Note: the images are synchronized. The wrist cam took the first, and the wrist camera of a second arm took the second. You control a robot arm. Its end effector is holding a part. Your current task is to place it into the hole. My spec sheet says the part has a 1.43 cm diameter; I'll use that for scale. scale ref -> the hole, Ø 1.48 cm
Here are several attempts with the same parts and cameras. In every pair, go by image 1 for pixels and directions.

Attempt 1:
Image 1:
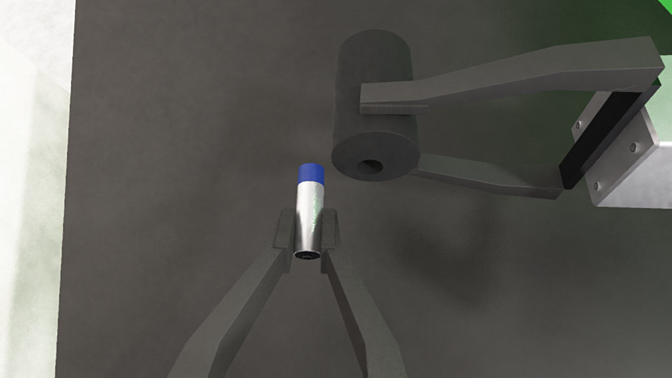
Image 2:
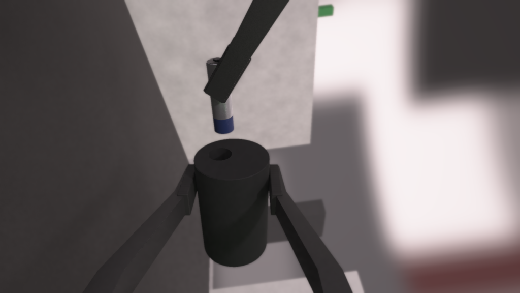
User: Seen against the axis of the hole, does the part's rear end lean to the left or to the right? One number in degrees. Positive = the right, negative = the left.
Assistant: 1
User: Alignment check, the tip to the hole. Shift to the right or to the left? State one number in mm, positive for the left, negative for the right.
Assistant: -32.1
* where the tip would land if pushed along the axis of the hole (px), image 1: (311, 168)

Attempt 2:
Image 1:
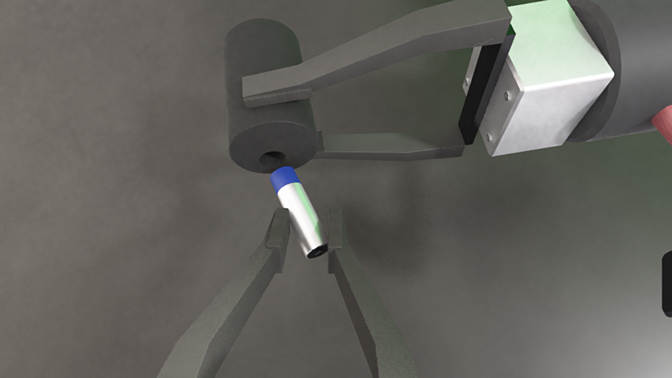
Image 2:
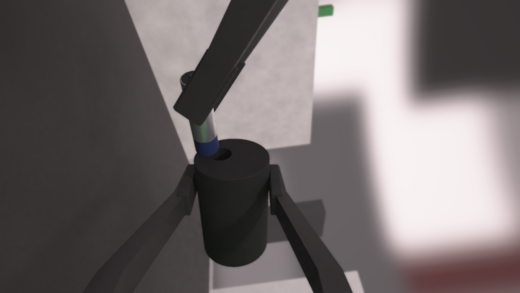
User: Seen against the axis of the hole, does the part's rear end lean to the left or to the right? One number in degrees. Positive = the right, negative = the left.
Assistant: 15
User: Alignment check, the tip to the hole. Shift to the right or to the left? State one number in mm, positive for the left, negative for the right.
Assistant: 3.7
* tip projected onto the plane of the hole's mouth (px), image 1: (280, 164)

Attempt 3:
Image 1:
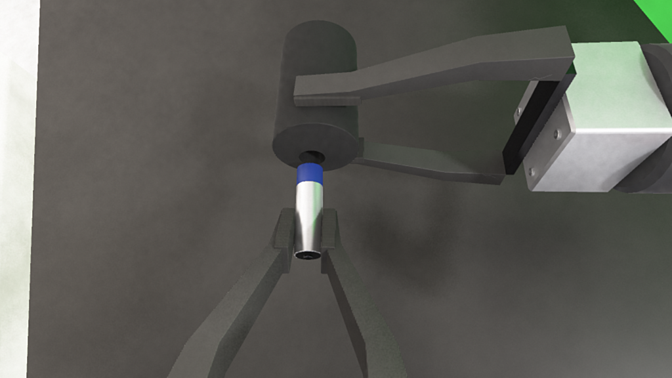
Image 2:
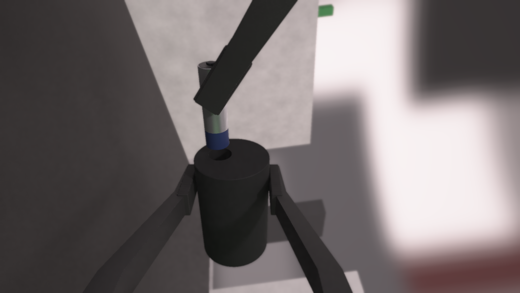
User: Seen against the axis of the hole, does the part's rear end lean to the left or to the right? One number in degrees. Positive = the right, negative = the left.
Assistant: 1
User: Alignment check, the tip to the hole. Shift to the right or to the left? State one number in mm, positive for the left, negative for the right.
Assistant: -0.9
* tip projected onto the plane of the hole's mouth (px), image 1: (310, 159)
